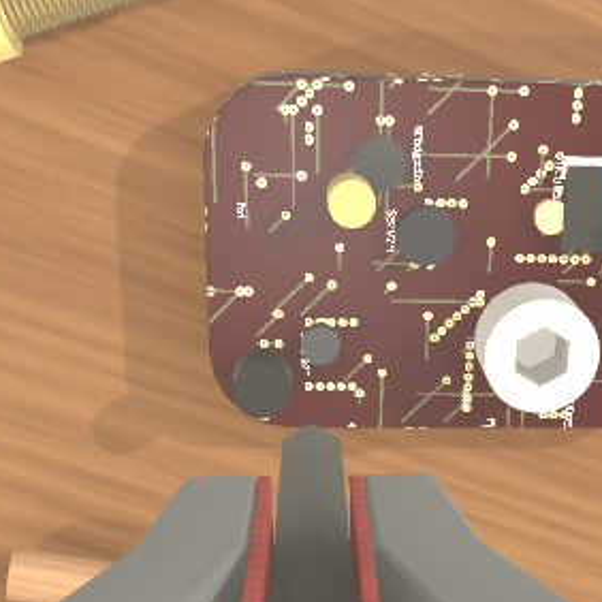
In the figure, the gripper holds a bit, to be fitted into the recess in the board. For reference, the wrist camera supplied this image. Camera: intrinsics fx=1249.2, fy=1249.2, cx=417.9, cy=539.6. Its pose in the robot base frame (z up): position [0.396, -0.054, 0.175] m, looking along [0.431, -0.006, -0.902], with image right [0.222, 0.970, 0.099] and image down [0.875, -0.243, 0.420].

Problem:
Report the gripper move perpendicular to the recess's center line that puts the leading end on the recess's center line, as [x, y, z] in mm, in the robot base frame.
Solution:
[6.1, 30.3, 0.0]
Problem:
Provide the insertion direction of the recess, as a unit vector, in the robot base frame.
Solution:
[0.00, 0.00, -1.00]
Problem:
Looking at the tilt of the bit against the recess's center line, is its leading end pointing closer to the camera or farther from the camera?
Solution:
Farther
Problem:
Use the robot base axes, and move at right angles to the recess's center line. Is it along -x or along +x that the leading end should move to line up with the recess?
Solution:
+x
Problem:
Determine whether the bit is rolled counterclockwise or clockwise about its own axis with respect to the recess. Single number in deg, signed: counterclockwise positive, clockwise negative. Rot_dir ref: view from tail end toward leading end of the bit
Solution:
1
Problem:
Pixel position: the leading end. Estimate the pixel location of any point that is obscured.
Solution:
(312, 455)
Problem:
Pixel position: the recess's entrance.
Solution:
(542, 358)
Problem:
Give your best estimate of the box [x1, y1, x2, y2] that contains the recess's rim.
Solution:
[515, 329, 570, 385]
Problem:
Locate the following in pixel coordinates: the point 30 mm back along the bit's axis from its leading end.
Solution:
(312, 552)
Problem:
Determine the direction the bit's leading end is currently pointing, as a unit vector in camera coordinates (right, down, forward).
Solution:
[-0.08, -0.34, 0.94]
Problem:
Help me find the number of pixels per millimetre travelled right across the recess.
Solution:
7.7
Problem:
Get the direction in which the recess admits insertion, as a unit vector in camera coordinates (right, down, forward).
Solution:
[-0.10, -0.42, 0.90]
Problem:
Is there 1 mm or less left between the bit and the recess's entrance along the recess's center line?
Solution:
No
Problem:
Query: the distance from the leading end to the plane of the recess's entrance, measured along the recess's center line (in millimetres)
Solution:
30.4 mm
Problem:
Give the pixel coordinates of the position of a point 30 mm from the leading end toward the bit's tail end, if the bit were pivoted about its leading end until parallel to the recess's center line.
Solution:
(319, 580)
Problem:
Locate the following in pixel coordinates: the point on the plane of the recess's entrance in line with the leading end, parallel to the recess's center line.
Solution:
(306, 370)
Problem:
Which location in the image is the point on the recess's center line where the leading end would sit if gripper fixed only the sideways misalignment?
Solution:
(595, 438)
